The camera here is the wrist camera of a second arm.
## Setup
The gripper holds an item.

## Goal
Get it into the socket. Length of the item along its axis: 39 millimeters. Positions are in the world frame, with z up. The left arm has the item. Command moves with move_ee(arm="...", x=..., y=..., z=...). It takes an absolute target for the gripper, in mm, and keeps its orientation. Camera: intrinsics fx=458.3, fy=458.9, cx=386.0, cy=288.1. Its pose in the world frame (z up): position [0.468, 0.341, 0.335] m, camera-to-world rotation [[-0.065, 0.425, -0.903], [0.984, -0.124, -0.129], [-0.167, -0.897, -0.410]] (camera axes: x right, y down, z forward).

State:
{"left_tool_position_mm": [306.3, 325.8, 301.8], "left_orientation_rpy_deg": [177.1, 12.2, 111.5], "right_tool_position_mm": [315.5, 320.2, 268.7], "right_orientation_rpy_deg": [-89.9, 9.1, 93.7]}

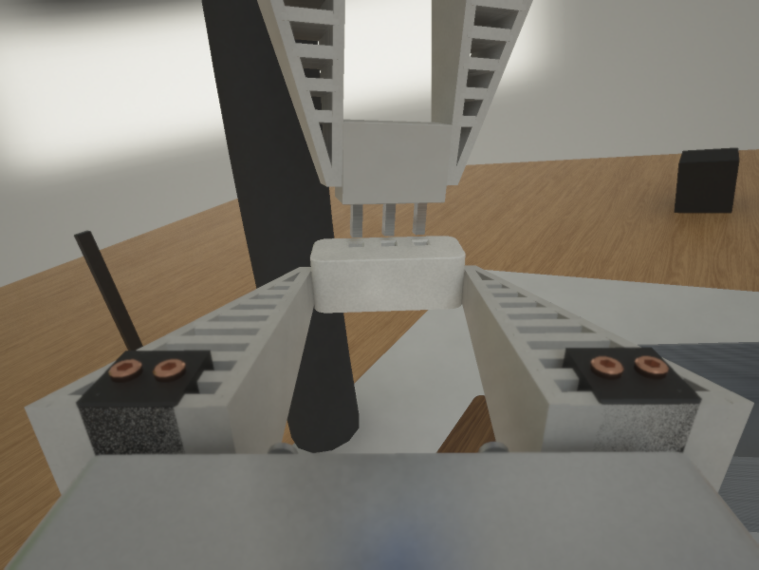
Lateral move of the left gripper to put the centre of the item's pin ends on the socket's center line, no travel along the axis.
move_ee(arm="left", x=308.3, y=326.0, z=301.8)
